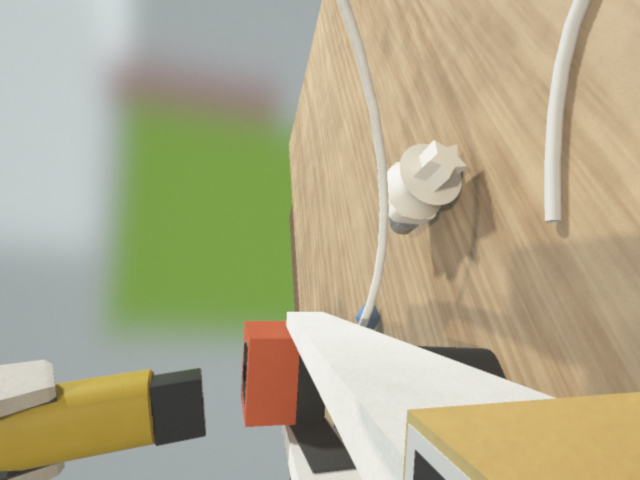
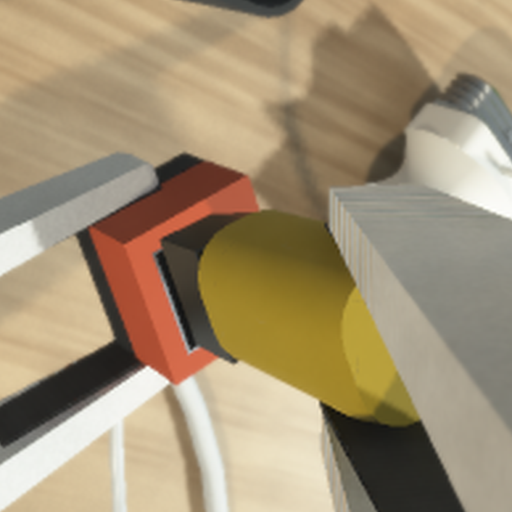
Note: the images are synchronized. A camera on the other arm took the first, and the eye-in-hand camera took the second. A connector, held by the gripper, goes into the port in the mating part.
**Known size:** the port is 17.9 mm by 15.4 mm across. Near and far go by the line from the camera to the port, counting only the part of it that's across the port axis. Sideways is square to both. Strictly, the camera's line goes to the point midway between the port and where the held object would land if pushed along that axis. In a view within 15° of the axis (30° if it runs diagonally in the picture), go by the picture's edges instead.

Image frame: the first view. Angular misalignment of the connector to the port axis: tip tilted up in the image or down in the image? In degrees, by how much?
up, 8°
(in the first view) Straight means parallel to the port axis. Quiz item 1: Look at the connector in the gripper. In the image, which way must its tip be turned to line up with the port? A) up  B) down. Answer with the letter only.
B
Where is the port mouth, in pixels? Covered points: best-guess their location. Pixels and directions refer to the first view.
(244, 369)
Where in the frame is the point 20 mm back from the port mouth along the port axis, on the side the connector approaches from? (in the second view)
(276, 311)
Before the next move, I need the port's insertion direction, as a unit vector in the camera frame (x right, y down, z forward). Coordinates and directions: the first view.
[0.97, 0.05, 0.24]
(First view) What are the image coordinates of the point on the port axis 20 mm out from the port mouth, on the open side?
(178, 371)
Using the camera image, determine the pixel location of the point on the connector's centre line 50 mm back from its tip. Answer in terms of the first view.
(13, 429)
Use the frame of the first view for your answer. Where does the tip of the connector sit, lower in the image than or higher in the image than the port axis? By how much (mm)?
lower, 8 mm
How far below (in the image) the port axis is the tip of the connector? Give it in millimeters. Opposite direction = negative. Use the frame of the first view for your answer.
8
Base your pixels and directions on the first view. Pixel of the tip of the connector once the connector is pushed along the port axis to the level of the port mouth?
(244, 395)
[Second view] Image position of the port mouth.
(212, 278)
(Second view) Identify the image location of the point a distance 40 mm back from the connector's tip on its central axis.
(351, 317)
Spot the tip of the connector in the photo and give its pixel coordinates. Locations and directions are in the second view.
(220, 269)
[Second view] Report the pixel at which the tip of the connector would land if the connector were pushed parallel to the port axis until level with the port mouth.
(183, 251)
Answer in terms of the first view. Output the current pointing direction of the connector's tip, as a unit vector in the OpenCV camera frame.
[0.96, -0.08, 0.27]
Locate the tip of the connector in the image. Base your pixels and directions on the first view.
(203, 396)
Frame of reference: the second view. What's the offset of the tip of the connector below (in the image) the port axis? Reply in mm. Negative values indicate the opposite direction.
-2
